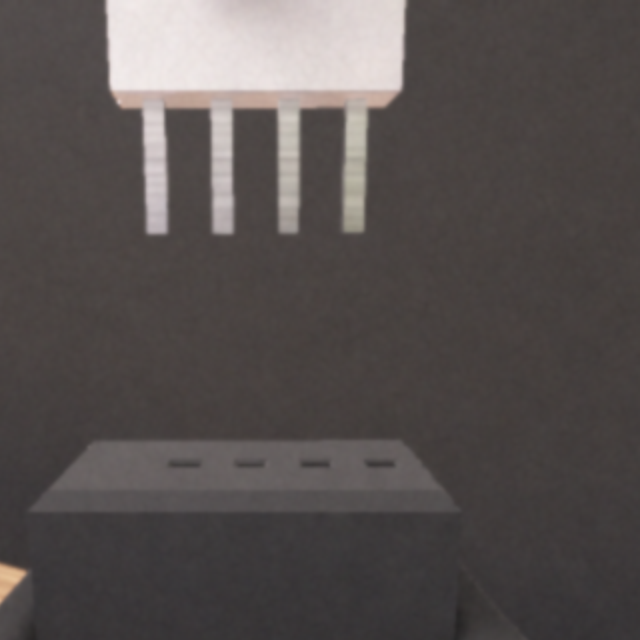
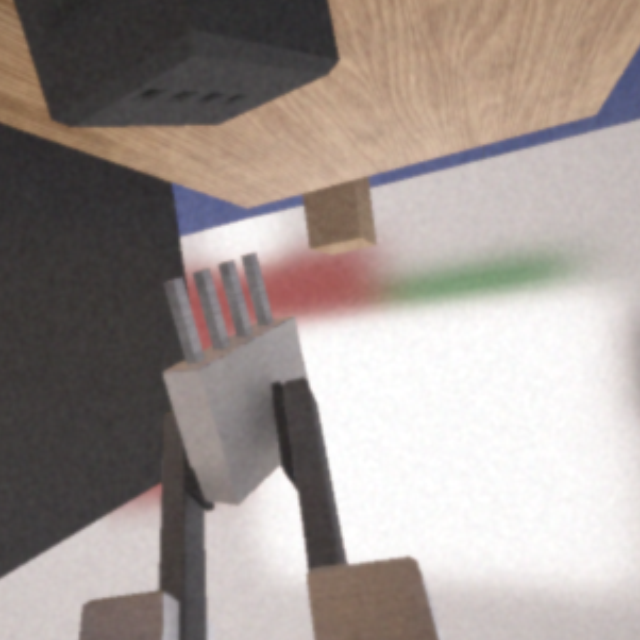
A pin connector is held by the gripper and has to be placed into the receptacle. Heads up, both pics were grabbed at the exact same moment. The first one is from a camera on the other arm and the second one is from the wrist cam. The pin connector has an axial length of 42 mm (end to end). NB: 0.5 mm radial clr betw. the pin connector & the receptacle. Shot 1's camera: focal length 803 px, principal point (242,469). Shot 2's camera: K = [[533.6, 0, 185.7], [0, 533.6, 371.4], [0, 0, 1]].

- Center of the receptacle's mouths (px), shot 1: (283,462)
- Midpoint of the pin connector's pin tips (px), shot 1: (255,233)
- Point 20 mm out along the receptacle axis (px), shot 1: (284,295)
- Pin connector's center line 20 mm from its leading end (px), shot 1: (254,55)
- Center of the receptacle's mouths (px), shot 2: (195,97)
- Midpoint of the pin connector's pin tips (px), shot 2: (213,265)
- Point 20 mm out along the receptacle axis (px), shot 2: (227,219)
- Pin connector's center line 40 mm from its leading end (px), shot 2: (264,455)
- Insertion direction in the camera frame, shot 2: [-0.27, -0.94, -0.22]
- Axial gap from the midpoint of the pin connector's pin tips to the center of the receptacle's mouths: 27 mm
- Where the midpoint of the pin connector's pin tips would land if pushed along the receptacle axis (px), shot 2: (173,115)
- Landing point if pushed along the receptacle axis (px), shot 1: (255,449)
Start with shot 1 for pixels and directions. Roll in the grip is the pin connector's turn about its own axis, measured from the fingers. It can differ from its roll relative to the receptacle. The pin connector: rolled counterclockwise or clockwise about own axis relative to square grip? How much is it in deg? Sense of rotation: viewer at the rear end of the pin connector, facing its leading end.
Counterclockwise, 25°
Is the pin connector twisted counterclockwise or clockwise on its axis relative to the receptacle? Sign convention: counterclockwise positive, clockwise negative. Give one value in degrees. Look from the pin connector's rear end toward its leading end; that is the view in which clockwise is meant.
3
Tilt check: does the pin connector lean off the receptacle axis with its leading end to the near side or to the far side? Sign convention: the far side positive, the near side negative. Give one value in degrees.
0
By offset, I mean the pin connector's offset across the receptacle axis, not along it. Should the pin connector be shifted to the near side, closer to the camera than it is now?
Yes
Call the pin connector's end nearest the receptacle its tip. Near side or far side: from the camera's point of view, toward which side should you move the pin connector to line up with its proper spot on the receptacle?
Near side
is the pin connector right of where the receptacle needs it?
no
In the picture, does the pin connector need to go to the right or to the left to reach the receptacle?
It needs to go to the right.
